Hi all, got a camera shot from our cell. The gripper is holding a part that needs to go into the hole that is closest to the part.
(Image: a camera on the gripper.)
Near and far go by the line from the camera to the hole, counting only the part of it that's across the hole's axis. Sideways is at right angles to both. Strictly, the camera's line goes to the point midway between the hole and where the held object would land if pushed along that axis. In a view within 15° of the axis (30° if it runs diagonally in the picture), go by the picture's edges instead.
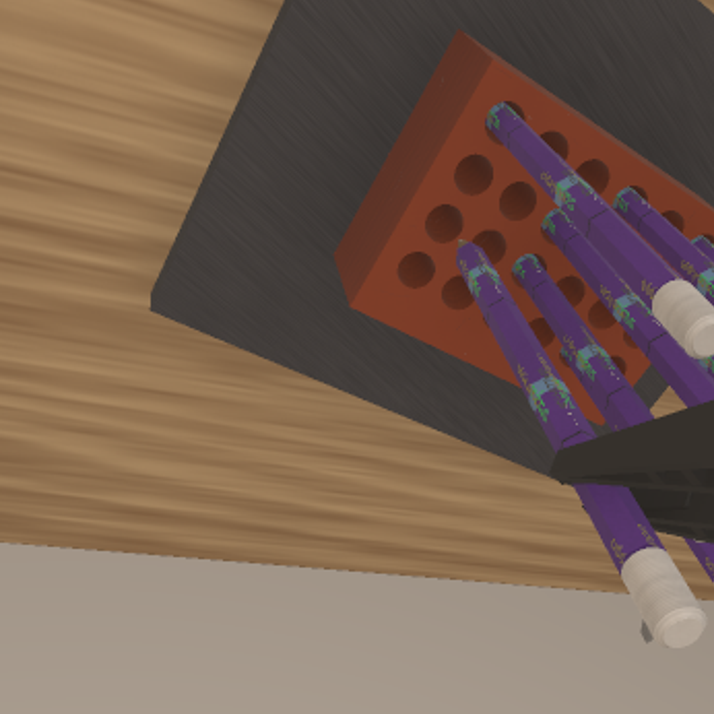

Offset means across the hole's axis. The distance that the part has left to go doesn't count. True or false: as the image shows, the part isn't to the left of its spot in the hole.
True
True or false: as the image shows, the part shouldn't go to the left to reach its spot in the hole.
False
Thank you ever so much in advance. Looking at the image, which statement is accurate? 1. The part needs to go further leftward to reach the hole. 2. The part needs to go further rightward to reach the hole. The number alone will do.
1
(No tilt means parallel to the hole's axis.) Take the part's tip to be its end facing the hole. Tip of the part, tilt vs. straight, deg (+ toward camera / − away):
-2.5°
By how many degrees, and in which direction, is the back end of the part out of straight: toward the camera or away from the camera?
2.5°, toward the camera
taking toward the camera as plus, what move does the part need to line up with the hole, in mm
+3.2 mm
